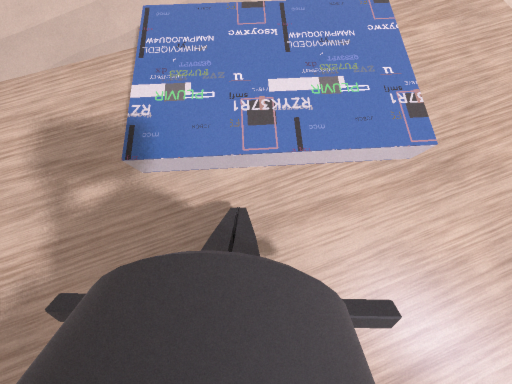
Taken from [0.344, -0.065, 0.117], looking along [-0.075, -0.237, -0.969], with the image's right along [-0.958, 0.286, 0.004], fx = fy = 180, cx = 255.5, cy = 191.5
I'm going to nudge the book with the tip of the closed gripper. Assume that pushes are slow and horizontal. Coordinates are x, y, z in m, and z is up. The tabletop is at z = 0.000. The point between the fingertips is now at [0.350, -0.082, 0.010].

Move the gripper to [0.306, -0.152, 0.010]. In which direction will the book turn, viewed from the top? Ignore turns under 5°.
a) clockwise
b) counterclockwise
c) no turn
c

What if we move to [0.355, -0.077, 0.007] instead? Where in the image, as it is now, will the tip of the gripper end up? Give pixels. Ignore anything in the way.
[233, 223]

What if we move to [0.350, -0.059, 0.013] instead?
[249, 251]
